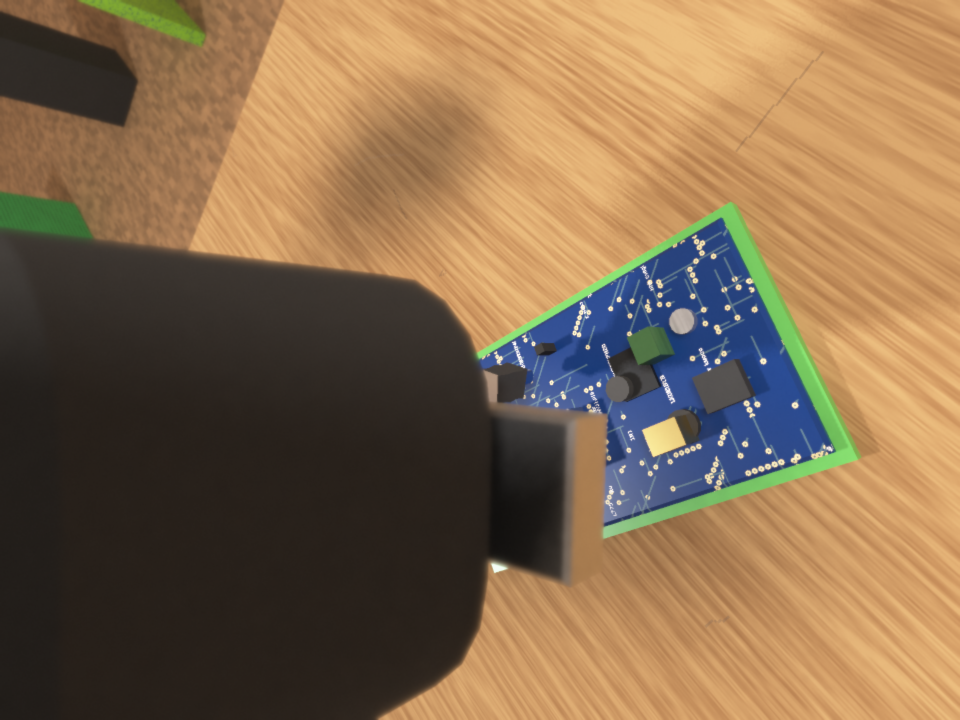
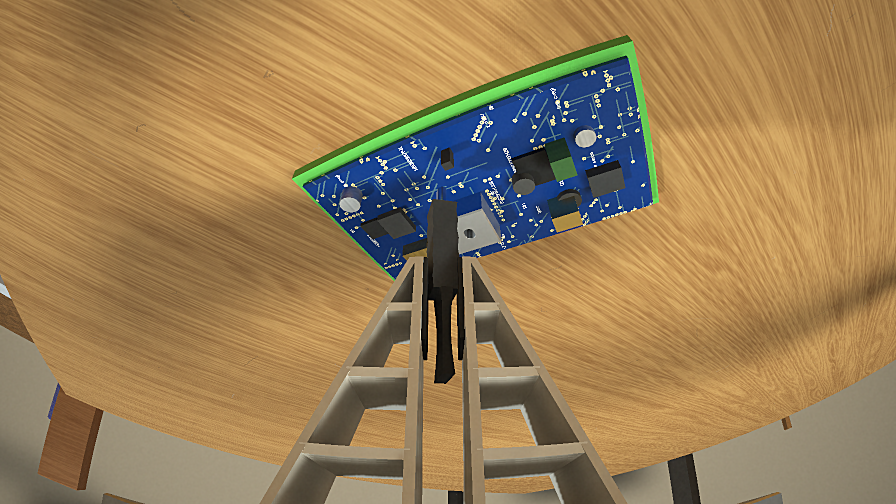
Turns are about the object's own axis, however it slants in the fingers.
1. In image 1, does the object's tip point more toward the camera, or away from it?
away
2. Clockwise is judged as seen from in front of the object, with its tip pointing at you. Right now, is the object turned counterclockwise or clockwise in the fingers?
counterclockwise
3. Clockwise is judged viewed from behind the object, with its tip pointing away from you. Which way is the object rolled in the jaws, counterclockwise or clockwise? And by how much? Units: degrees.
12 degrees clockwise
